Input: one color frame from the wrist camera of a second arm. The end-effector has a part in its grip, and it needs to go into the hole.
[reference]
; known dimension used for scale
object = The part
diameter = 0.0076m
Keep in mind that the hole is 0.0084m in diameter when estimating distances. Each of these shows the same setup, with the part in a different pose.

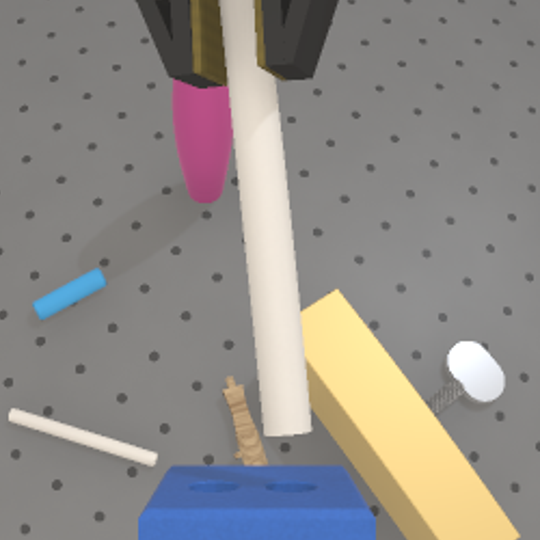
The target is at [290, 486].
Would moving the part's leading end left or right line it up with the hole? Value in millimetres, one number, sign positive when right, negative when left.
0.5

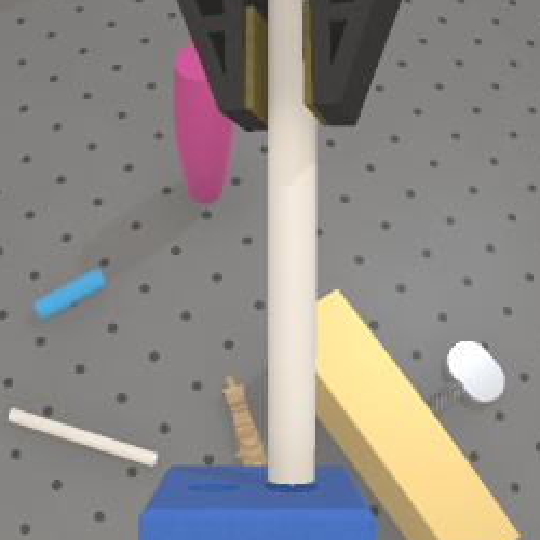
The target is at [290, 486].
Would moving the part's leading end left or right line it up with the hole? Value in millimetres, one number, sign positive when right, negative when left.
0.0

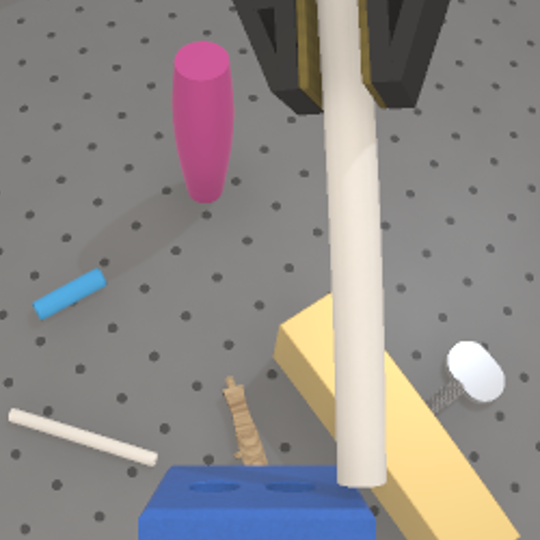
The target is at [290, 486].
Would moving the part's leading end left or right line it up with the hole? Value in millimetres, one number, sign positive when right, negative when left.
-11.2

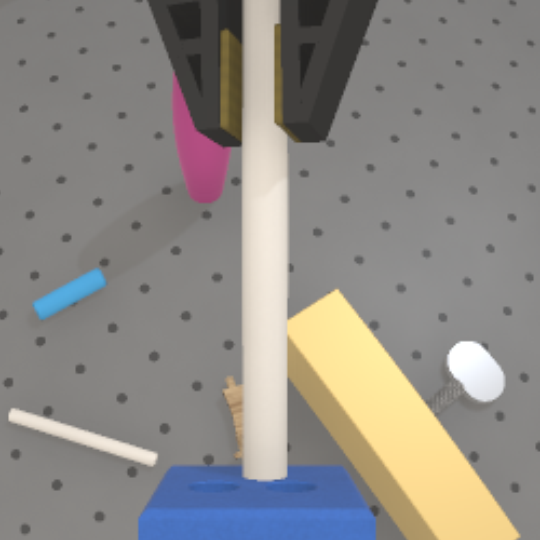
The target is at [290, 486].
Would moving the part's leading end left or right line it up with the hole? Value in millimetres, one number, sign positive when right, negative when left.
4.4

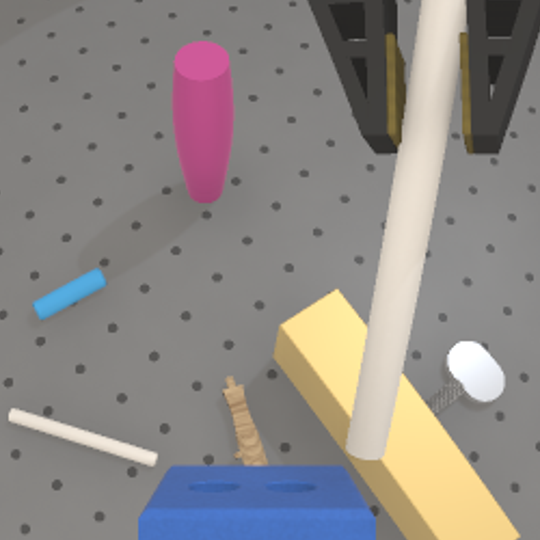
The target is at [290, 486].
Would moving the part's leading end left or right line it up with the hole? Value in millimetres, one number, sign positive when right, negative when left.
-13.0

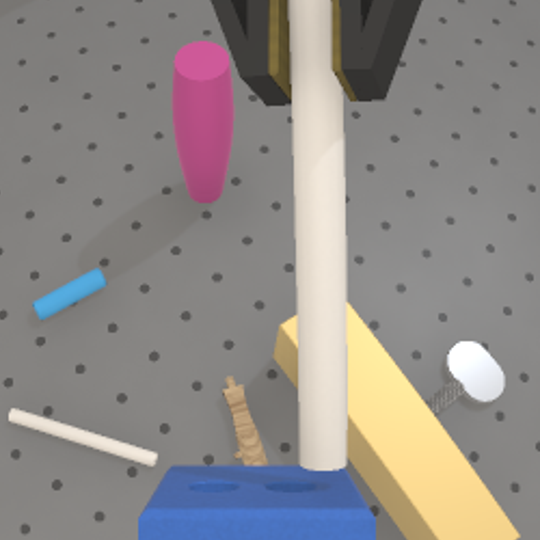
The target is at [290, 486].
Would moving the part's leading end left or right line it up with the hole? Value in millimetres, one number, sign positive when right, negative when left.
-5.2

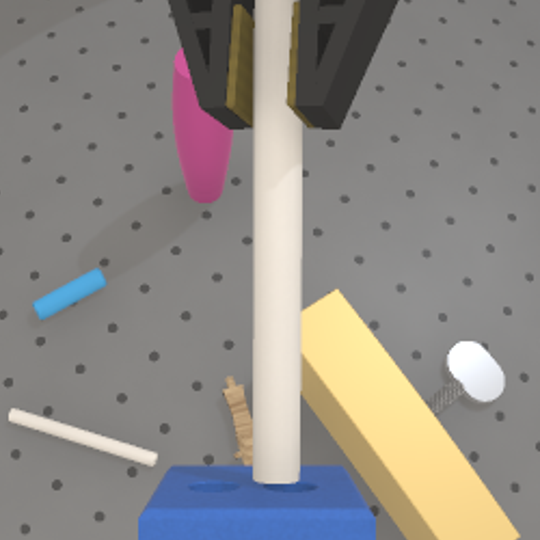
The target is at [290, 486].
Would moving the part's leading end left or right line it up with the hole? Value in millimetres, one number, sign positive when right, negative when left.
2.4

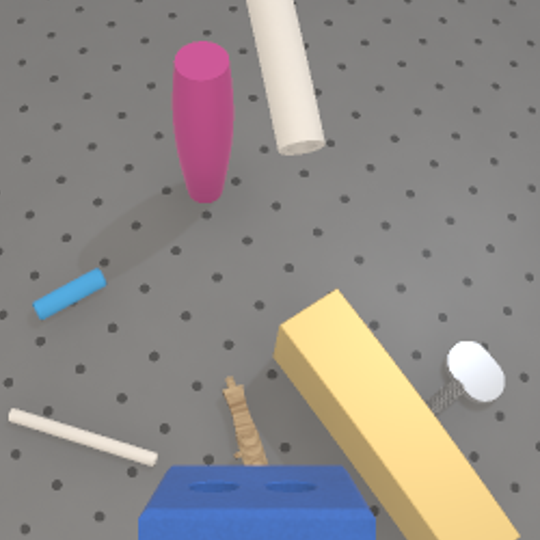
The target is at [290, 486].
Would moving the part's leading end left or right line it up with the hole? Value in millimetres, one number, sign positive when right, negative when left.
-1.5
